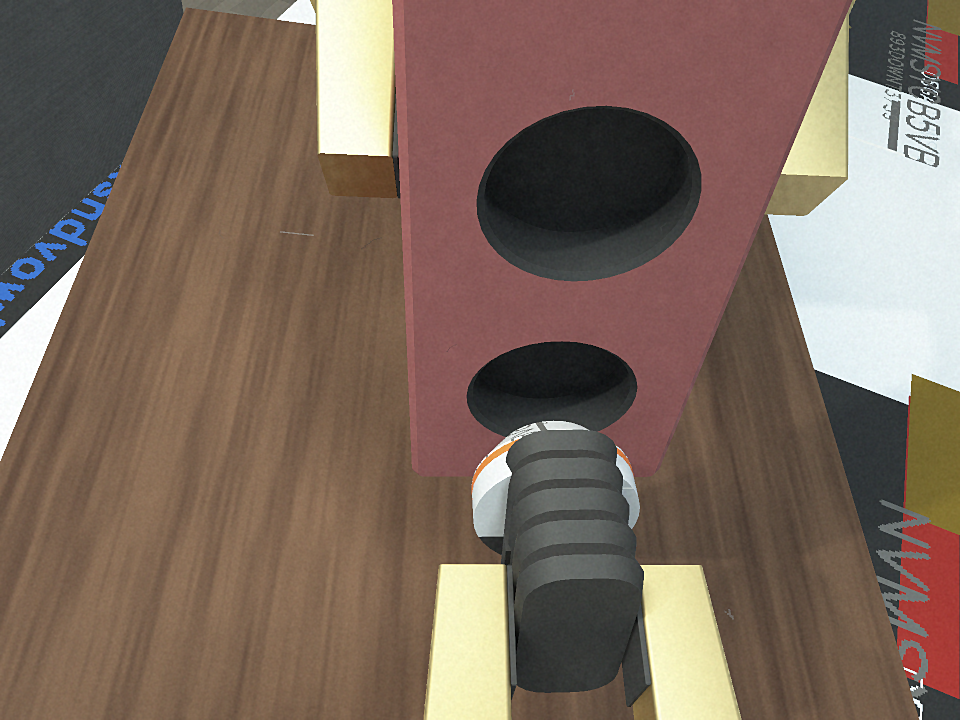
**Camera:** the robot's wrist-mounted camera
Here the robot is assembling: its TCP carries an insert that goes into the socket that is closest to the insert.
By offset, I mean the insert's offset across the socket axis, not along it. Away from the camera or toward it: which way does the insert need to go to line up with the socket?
toward

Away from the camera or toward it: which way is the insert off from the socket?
away

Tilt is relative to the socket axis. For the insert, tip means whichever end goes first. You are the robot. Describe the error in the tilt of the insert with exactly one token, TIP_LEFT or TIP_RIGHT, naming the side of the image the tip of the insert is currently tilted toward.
TIP_LEFT

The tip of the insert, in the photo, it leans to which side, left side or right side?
left

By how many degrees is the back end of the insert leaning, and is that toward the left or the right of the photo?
2°, toward the right.

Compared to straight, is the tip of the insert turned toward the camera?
No

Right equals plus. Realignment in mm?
1.5 mm
